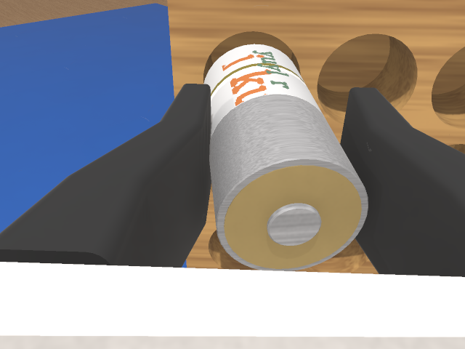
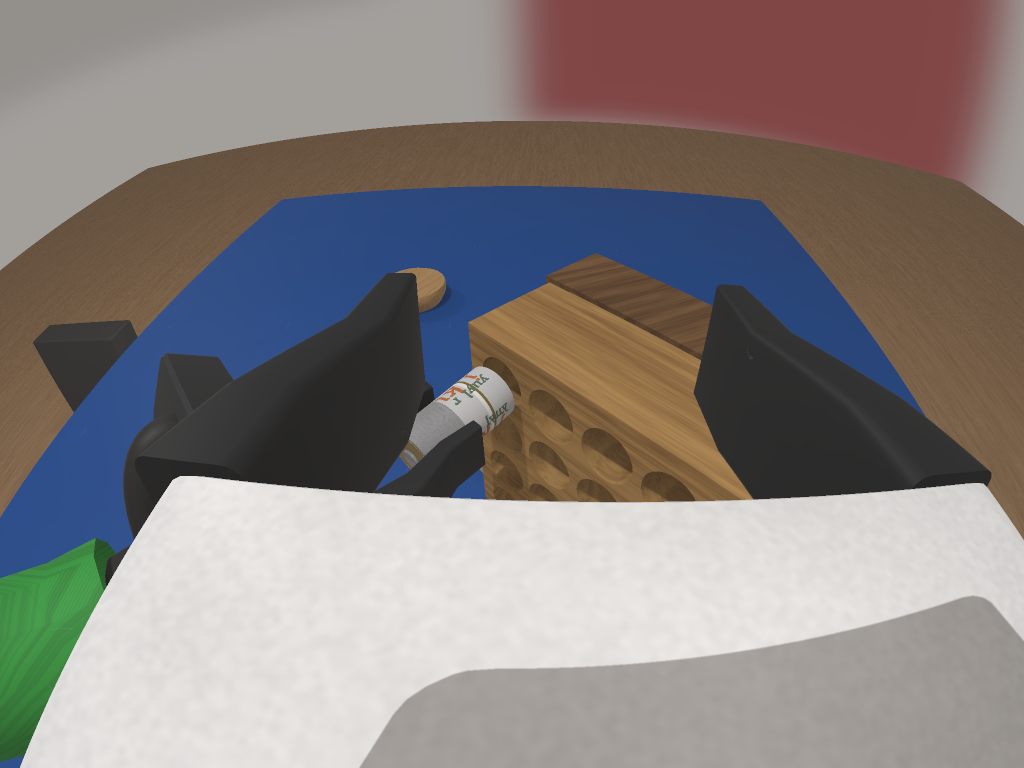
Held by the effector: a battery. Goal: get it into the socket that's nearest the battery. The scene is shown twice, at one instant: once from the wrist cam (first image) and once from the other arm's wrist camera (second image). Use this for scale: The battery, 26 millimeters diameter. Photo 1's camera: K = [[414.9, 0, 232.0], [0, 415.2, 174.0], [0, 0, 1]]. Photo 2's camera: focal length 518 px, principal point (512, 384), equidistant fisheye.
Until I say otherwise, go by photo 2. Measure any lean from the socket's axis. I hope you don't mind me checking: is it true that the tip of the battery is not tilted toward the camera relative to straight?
Yes

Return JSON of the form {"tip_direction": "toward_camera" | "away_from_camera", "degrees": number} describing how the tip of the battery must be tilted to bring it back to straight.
{"tip_direction": "toward_camera", "degrees": 3}

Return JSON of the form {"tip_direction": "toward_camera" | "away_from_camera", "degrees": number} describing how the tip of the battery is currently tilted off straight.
{"tip_direction": "away_from_camera", "degrees": 3}

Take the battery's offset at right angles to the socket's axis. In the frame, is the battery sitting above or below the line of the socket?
Below

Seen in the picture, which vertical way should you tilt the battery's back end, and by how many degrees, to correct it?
Up, 8°

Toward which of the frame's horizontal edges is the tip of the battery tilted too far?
Toward the top edge

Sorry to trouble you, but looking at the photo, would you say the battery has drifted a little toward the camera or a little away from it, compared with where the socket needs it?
away

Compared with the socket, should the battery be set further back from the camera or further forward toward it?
Further forward
